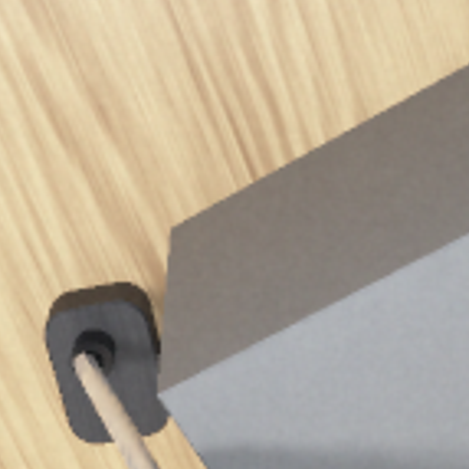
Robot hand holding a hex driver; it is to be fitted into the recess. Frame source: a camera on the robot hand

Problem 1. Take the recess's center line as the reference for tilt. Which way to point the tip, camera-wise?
Toward the camera.
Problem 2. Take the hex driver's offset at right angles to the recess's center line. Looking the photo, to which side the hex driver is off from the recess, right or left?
Left
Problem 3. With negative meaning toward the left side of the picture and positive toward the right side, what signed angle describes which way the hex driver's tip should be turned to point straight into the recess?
+16°
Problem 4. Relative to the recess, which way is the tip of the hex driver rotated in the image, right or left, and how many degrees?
Left, 16 degrees
